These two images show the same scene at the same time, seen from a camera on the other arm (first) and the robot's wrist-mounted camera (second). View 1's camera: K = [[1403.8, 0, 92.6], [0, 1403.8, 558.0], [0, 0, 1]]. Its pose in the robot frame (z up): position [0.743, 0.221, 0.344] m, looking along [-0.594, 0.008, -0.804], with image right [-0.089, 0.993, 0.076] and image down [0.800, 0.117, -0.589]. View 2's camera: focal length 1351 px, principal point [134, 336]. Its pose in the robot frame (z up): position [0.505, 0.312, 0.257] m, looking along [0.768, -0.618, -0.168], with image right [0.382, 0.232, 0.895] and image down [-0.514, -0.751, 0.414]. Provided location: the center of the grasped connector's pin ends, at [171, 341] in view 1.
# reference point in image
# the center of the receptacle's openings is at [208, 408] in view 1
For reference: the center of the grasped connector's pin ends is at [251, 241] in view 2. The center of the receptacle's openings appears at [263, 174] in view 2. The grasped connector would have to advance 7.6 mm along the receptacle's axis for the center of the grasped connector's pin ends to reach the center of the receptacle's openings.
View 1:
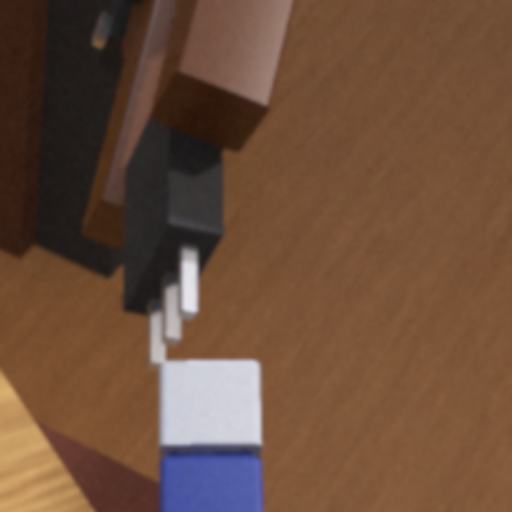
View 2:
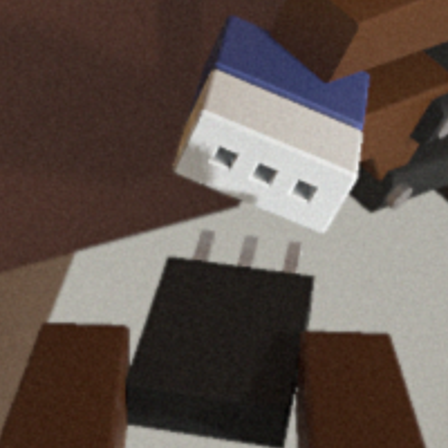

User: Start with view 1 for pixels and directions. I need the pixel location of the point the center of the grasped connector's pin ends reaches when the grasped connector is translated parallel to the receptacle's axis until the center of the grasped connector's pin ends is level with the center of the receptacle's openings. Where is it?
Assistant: [171, 403]

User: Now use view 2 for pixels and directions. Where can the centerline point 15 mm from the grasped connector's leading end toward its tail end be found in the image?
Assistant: [229, 323]

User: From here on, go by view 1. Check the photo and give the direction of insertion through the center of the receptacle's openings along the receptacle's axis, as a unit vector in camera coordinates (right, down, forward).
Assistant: [-0.02, 0.92, -0.40]

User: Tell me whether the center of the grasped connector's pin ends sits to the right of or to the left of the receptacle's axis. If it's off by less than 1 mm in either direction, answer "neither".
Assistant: Left

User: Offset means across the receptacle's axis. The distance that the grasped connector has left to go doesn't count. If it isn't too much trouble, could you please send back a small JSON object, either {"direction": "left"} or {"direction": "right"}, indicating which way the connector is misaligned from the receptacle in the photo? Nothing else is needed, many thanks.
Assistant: {"direction": "left"}

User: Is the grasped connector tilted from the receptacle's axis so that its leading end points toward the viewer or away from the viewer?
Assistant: Toward

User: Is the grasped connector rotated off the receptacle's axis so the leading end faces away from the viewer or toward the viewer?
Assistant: Toward

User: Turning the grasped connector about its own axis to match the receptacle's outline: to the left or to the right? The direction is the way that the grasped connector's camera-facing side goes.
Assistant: Left

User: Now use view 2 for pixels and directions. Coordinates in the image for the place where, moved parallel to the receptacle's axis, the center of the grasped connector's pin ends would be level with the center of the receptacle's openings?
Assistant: [259, 202]

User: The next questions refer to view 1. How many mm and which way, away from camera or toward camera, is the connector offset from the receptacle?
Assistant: 1.2 mm toward the camera.

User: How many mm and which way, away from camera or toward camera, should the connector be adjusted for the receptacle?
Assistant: 1.2 mm away from the camera.

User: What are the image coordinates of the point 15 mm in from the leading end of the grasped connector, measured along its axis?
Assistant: [171, 228]

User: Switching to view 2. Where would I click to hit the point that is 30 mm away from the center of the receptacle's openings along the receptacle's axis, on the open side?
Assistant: [227, 342]

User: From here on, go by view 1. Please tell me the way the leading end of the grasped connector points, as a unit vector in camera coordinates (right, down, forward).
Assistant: [-0.03, 0.90, -0.43]
